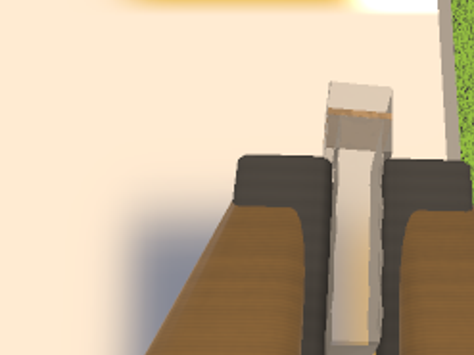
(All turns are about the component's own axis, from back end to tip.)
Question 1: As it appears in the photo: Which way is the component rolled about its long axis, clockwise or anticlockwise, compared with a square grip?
Clockwise
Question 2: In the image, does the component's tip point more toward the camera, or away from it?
Away
